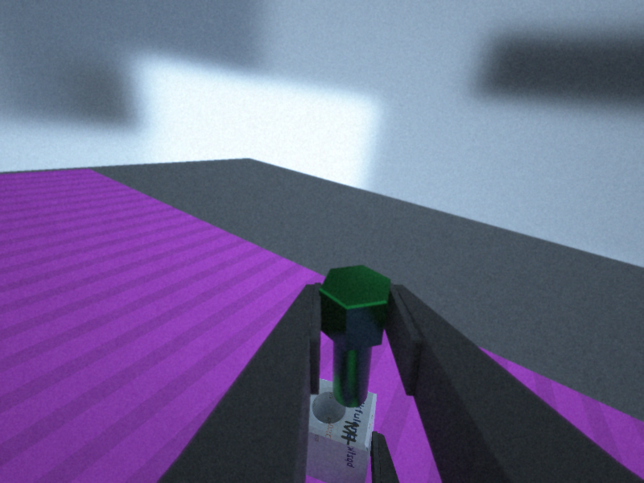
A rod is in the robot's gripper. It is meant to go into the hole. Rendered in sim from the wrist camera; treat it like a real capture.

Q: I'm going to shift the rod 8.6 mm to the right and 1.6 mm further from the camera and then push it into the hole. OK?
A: Not yet. That move goes the wrong way. Tilt the rod's tail end 6 deg further from the camera, pivoting on its tip. Shift the rod 8.6 mm to the left and 1.6 mm further from the camera. Then slide it straight in.
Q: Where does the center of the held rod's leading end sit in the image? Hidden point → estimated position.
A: [349, 392]
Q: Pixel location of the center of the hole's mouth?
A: [328, 404]
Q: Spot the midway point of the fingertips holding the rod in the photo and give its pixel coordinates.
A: [352, 304]
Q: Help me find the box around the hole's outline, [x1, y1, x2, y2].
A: [311, 389, 345, 421]
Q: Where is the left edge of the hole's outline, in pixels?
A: [312, 403]
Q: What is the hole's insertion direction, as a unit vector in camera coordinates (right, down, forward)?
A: [0.01, 0.93, 0.37]
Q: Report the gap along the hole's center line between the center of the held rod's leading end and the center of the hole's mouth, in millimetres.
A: 10.1 mm
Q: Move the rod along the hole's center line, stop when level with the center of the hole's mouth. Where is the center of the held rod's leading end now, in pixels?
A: [349, 409]
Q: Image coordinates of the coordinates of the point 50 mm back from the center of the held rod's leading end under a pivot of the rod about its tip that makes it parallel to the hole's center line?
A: [354, 285]
